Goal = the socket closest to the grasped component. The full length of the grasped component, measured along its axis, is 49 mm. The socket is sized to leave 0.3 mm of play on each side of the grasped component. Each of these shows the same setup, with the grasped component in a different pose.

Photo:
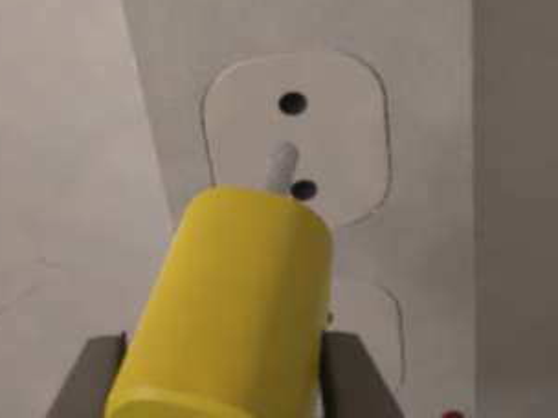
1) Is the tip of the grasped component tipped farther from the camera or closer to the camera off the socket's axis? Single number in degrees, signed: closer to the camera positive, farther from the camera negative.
2

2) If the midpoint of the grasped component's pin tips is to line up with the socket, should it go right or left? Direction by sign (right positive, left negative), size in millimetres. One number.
3.2

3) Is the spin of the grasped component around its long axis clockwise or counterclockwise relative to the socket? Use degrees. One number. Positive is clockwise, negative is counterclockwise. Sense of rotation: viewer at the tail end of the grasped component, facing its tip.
8
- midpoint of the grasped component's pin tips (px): (285, 194)

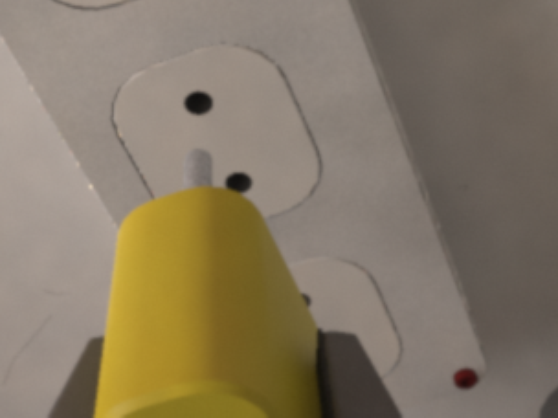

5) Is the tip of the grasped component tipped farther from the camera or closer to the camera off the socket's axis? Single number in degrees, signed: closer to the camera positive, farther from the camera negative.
0

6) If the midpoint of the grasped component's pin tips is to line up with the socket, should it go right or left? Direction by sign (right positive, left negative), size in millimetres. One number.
-0.1

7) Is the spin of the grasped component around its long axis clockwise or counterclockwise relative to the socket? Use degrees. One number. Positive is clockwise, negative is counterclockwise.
0
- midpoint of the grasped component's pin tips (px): (220, 200)

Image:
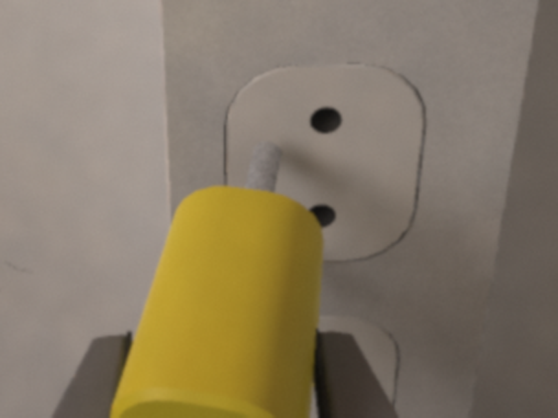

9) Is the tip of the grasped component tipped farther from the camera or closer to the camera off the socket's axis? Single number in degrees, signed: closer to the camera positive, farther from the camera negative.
3

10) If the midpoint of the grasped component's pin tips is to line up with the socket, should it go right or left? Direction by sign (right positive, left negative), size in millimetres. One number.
9.4

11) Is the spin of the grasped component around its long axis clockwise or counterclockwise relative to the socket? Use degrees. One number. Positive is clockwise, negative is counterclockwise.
0
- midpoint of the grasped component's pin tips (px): (267, 195)

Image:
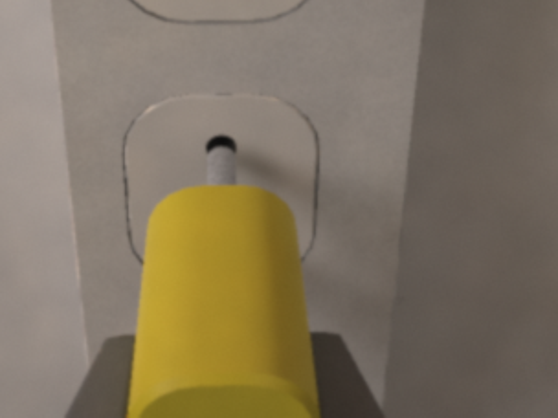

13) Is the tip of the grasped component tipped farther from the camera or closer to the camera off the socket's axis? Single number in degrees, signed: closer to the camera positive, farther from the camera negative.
0

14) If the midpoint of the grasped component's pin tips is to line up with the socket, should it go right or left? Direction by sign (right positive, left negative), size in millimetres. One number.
0.0

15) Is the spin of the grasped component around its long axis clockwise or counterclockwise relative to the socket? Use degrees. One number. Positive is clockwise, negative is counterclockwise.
0
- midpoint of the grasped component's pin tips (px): (221, 204)

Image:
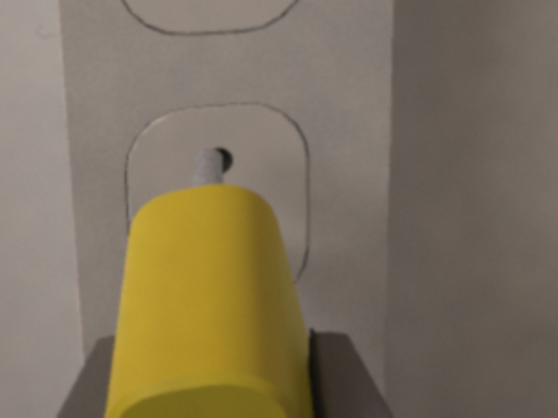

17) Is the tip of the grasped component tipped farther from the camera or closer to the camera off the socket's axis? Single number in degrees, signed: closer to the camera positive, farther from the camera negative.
10

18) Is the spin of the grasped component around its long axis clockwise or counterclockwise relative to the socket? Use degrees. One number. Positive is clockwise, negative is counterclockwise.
-13
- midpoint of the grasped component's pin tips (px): (222, 204)

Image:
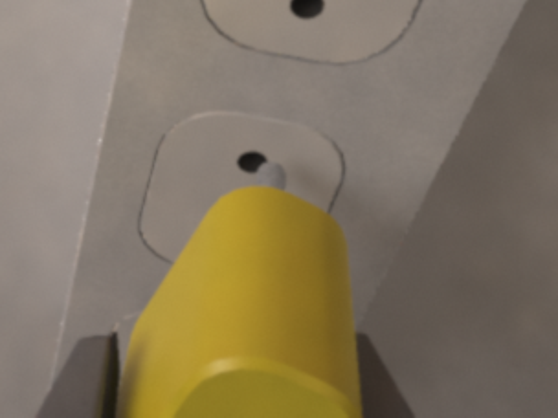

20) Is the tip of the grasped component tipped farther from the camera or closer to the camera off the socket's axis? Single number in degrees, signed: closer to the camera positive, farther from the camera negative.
-12

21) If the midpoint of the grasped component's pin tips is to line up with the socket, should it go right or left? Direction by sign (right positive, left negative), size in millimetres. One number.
-0.7

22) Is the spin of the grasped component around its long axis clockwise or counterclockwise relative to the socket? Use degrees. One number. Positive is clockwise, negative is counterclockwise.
14
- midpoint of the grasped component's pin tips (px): (243, 214)

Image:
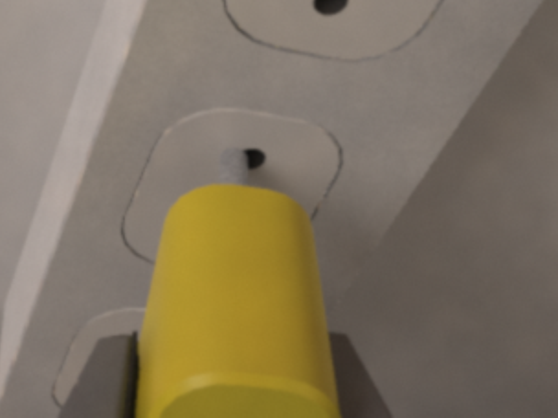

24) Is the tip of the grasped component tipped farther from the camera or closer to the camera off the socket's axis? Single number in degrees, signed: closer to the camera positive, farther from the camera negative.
-11

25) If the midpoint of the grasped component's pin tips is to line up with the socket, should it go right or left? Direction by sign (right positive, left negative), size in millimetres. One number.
1.5

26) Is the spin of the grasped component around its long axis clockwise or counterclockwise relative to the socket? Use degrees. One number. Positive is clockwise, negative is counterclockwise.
-8
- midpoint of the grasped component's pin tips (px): (221, 204)

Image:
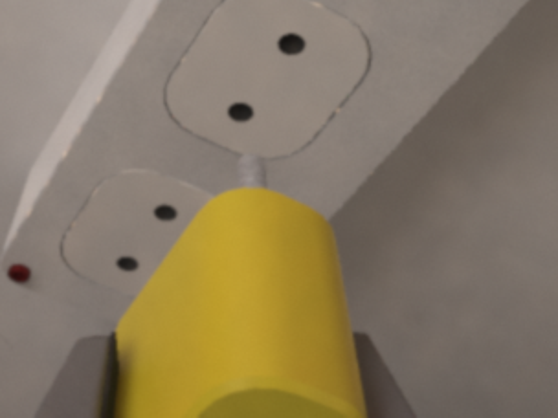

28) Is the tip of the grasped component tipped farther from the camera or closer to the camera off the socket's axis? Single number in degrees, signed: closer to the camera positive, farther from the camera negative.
-7

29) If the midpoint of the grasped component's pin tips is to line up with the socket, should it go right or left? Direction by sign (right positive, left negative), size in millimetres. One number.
6.4

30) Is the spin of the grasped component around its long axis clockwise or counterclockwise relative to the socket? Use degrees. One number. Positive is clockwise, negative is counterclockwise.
2
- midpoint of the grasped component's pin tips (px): (221, 204)
